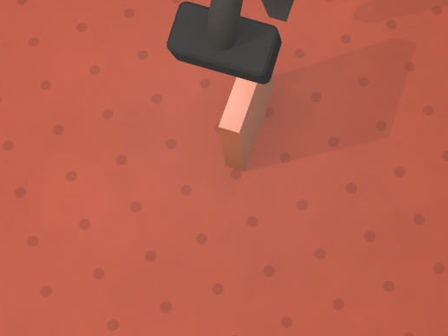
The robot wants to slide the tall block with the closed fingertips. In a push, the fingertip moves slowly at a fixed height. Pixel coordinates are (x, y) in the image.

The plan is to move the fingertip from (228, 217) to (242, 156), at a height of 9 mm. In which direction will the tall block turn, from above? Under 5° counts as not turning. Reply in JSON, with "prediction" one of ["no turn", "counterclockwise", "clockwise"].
{"prediction": "no turn"}
